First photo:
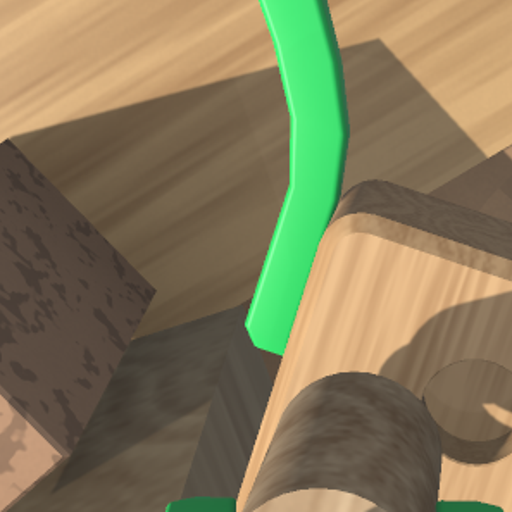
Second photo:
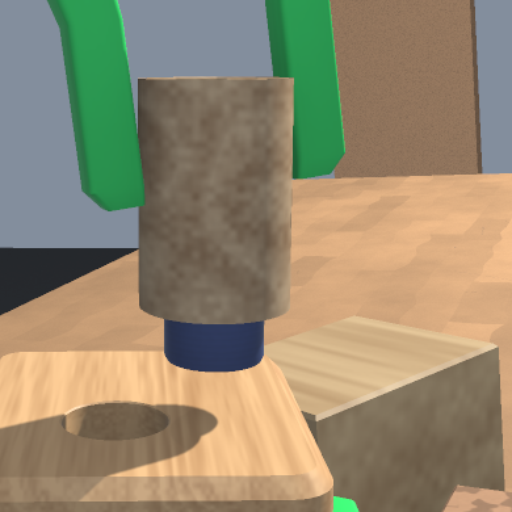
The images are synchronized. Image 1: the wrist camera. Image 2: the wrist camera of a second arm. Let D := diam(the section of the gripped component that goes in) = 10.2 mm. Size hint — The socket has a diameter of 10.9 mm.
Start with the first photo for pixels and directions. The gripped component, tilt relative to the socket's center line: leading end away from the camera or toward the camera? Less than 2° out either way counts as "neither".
neither

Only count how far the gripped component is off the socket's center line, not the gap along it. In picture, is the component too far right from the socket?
No
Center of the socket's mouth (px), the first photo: (475, 413)
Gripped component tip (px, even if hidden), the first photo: (364, 426)
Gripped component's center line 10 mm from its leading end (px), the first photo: (352, 473)
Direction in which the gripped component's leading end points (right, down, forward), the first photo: [0.11, -0.17, 0.98]
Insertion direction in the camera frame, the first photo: [0.11, -0.16, 0.98]
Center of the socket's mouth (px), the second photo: (115, 419)
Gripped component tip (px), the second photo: (213, 357)
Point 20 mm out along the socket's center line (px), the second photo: (113, 224)
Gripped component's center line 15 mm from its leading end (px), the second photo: (214, 213)
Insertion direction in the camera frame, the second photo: [0.00, 0.99, 0.14]
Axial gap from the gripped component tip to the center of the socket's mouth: 6 mm
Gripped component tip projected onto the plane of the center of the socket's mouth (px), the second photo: (213, 409)
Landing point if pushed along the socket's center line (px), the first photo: (369, 403)

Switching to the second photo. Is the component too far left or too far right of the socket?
right

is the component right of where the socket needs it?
yes
